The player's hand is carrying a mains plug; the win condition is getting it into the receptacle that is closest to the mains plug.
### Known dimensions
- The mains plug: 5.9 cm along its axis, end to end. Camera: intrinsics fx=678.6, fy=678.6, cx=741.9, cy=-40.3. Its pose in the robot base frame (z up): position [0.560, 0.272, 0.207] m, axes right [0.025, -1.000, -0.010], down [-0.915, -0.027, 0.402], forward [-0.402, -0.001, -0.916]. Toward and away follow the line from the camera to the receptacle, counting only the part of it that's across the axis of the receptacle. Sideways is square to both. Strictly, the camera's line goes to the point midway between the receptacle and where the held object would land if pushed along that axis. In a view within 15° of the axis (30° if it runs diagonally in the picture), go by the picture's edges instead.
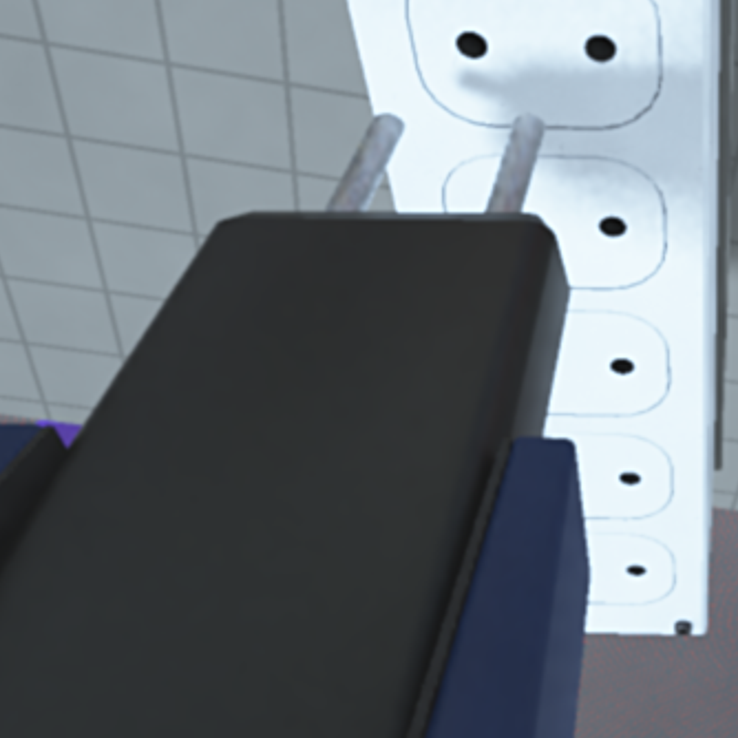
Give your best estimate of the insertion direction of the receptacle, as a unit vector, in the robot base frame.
[0.00, 0.00, -1.00]

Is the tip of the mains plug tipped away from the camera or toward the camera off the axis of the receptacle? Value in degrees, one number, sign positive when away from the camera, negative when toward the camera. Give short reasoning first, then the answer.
If it were straight, the mains plug would be seen about 43° from end-on
It's seen about 54° from end-on
Its rear end leans 54 - 43 = 11° away from the camera, so its tip points toward the camera
Final answer: -11

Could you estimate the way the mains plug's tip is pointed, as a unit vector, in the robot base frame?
[0.24, 0.02, -0.97]

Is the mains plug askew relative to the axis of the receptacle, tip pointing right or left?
left

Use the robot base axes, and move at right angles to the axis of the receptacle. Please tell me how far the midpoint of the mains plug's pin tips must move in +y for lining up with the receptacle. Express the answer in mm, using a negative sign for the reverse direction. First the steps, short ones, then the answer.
Move right ≈ 3.7 mm, along [-0.52, -0.85, 0.00]
Move away from the camera ≈ -9.1 mm, along [-0.85, 0.52, 0.00]
y: 3.7 × -0.85 + -9.1 × 0.52 = -7.9 mm
Final answer: -7.9

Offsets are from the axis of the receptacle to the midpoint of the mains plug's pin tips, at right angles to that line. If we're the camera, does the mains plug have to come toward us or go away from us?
toward us

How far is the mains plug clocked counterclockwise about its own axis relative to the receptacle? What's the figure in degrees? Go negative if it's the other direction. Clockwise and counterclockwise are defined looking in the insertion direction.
0

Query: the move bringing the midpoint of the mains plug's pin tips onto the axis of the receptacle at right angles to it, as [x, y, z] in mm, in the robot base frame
[5.8, -7.9, 0.0]

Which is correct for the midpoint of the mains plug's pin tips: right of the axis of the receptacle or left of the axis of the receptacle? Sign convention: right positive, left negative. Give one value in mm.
-3.7

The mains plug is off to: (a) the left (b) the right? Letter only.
a

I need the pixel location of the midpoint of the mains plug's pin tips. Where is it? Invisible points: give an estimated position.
(460, 121)

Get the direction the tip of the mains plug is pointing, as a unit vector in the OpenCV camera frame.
[-0.01, -0.61, 0.79]

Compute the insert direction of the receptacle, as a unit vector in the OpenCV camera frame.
[0.01, -0.40, 0.92]

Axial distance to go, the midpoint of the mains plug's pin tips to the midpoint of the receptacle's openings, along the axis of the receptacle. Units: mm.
10.4 mm

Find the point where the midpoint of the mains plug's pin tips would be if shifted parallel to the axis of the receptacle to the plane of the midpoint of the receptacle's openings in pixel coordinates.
(487, 78)
